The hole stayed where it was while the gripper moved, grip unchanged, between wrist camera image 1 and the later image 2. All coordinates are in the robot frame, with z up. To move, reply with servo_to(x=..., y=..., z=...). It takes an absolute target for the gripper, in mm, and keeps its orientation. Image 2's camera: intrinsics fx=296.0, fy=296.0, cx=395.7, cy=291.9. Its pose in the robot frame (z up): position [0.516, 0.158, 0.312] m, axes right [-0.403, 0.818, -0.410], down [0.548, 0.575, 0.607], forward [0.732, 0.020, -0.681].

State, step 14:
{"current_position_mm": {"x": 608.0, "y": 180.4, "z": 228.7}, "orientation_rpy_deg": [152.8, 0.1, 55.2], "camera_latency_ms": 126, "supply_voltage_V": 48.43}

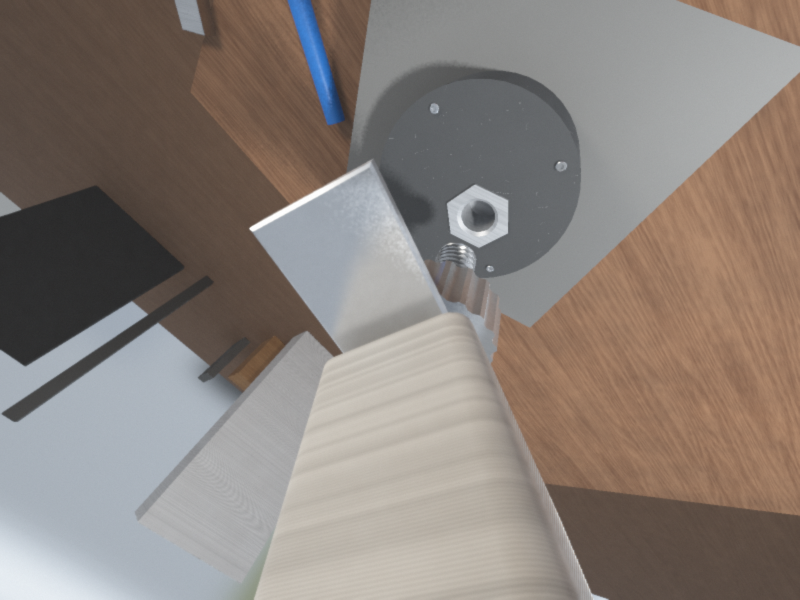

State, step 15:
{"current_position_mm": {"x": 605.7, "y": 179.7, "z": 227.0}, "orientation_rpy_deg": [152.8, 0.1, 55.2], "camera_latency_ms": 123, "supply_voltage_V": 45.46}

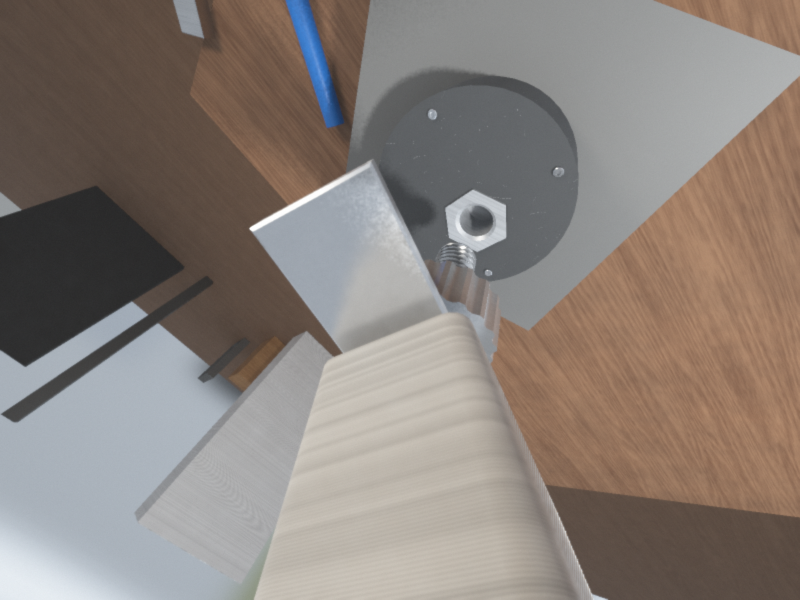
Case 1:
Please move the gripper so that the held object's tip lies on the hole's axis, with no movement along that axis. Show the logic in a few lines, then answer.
Now at {"x": 605.7, "y": 179.7, "z": 227.0}
Move by {"x": 1.2, "y": 0.5, "z": 0.0}
x: 605.7 + 1.2 = 606.9
y: 179.7 + 0.5 = 180.2
z: 227.0 + 0.0 = 227.0
Answer: servo_to(x=606.9, y=180.2, z=227.0)

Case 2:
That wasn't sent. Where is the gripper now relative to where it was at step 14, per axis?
{"x": -2.3, "y": -0.7, "z": -1.7}

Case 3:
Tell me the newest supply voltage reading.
45.46 V

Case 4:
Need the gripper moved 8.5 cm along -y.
servo_to(x=605.7, y=94.7, z=227.0)
